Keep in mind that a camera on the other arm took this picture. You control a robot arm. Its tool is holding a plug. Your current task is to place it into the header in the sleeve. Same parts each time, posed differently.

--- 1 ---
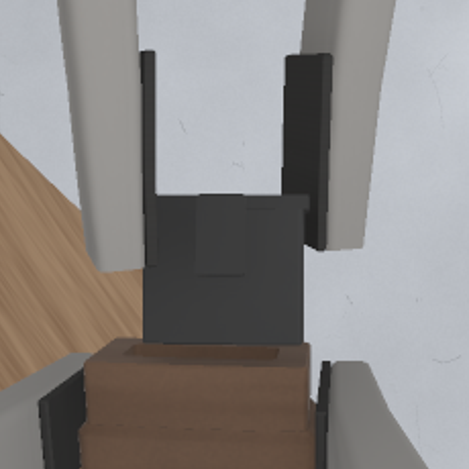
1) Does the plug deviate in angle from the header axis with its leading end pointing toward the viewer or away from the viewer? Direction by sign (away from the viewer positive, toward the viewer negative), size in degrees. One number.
-9.0
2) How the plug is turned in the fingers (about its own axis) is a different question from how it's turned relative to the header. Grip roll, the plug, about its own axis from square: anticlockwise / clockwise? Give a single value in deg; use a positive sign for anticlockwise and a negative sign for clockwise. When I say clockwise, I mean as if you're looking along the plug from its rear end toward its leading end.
-24.9
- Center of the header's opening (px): (201, 351)

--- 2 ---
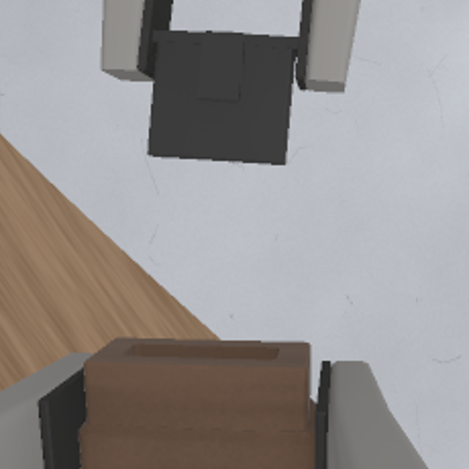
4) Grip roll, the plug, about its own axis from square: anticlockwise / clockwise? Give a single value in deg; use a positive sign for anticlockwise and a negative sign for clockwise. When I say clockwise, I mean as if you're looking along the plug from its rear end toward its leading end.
0.0
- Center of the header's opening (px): (201, 351)

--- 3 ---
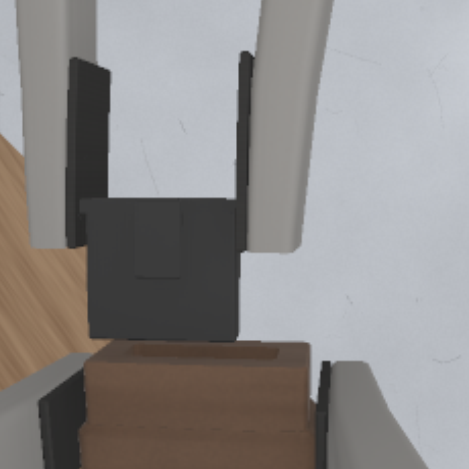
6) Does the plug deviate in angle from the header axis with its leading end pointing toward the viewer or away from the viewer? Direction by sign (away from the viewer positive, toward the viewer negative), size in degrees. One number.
0.3
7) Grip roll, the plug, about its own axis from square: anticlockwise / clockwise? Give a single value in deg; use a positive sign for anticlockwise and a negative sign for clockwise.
5.4
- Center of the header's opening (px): (201, 351)

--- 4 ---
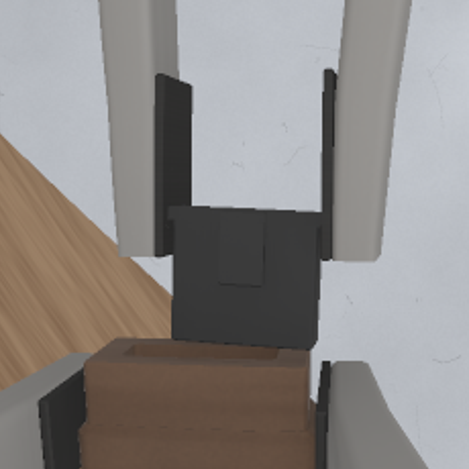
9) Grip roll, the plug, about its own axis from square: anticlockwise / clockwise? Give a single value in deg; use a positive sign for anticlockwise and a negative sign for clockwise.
2.1
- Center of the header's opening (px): (201, 351)

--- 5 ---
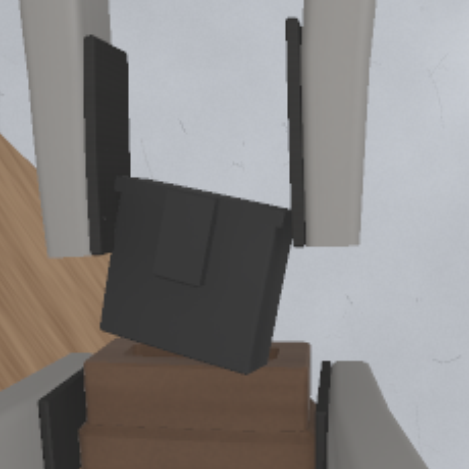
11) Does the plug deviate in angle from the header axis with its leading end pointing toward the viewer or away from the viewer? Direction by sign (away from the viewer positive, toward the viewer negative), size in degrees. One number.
2.4
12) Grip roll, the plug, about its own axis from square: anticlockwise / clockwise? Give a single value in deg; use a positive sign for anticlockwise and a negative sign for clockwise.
-13.5
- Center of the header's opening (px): (201, 351)

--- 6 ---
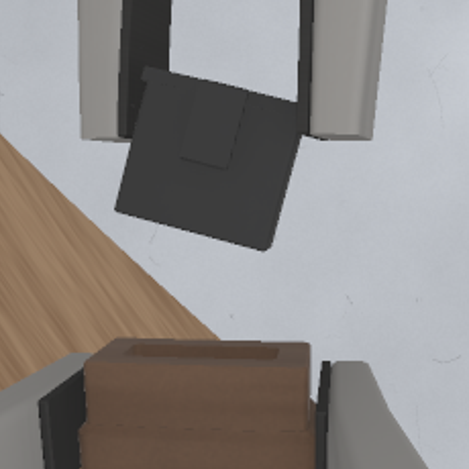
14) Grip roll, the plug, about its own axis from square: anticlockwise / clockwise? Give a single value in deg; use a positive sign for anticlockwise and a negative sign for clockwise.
10.4
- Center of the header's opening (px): (201, 351)

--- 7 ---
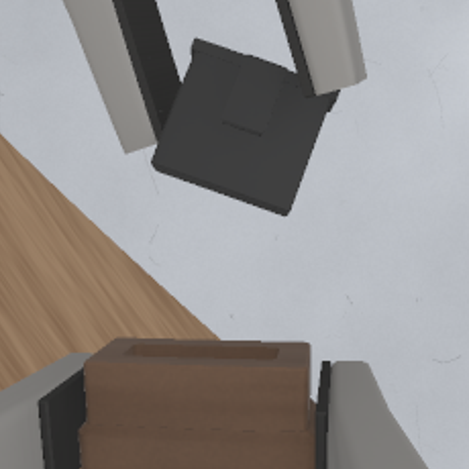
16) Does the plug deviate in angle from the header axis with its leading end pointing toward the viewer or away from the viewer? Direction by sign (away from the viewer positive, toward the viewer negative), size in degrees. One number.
-7.6
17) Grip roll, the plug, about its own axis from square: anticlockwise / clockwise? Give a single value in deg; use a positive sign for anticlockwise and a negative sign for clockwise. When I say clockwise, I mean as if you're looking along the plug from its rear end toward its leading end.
25.6
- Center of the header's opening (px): (201, 351)

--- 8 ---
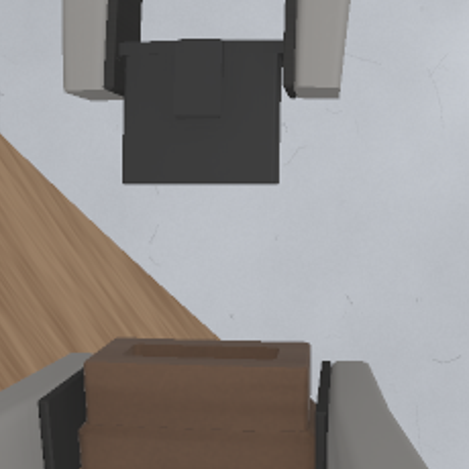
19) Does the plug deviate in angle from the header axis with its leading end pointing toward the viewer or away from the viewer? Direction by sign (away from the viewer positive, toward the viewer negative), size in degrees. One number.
0.0
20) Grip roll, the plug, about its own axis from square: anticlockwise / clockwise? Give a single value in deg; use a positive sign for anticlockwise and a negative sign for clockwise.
0.0
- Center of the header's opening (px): (201, 351)
